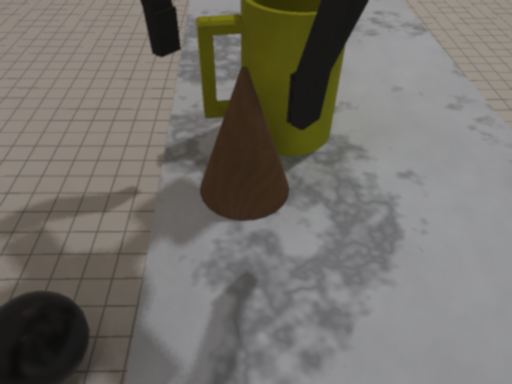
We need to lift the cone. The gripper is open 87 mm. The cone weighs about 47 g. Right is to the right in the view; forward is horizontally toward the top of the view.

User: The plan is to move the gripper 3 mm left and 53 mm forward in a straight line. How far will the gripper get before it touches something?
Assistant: All the way
